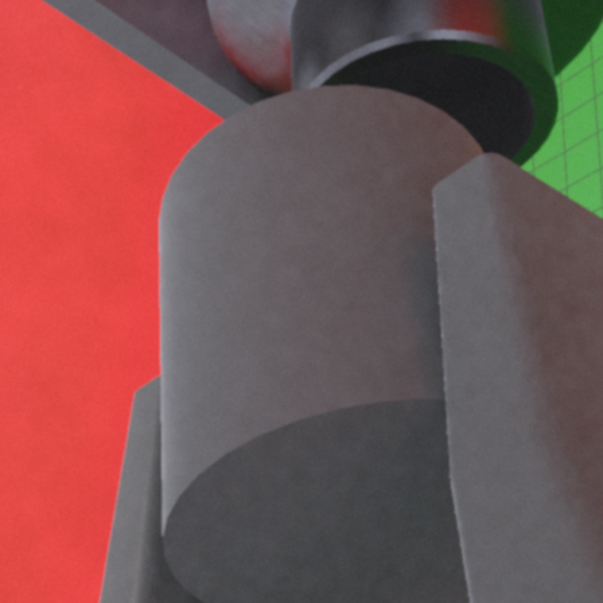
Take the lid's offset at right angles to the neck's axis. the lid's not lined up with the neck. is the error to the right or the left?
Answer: to the left
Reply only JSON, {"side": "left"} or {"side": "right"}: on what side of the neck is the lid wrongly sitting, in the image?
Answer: {"side": "left"}
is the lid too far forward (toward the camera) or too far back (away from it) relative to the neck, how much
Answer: too far forward, 1.1 mm
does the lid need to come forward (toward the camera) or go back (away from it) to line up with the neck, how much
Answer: back, 1.1 mm
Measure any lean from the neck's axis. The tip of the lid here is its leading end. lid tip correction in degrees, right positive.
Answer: 5.3
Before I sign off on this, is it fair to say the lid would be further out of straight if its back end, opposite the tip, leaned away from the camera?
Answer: No
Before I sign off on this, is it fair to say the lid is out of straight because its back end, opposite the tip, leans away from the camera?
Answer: No
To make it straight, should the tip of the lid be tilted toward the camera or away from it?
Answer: The tip should be tilted 13.0° toward the camera.
